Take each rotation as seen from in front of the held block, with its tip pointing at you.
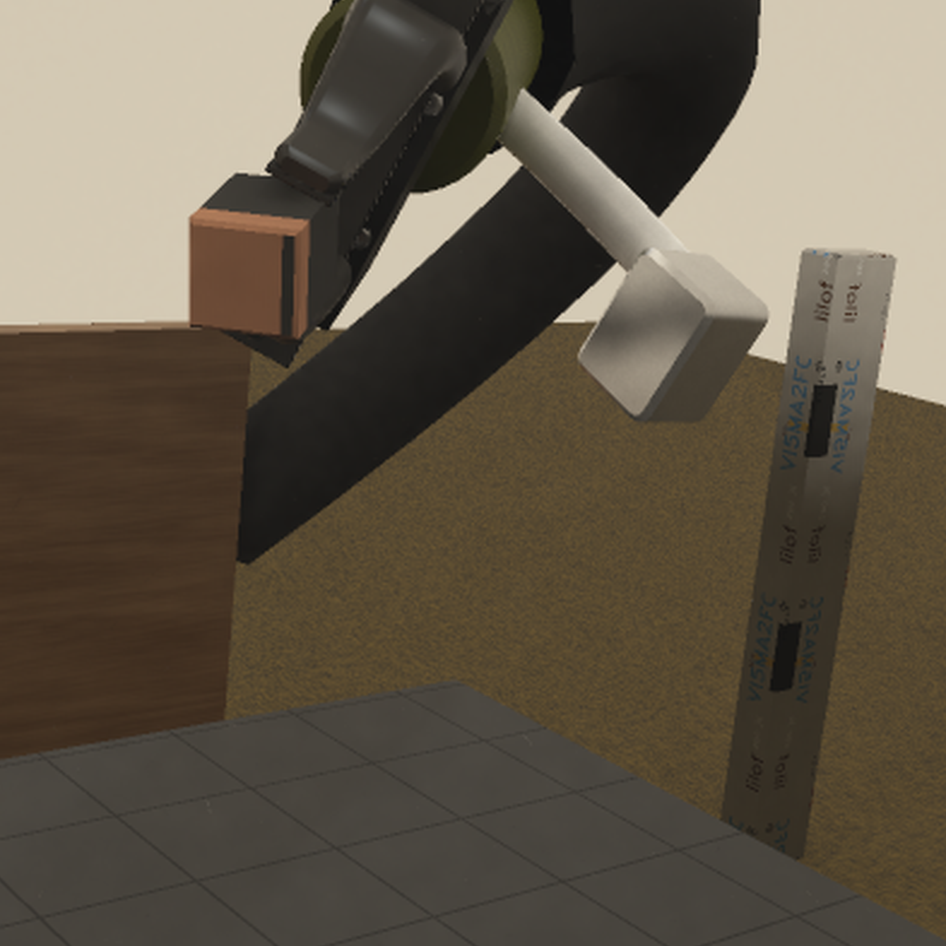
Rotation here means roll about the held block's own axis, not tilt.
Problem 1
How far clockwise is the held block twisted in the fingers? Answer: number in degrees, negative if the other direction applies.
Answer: -24
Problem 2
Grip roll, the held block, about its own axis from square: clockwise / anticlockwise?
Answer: Anticlockwise
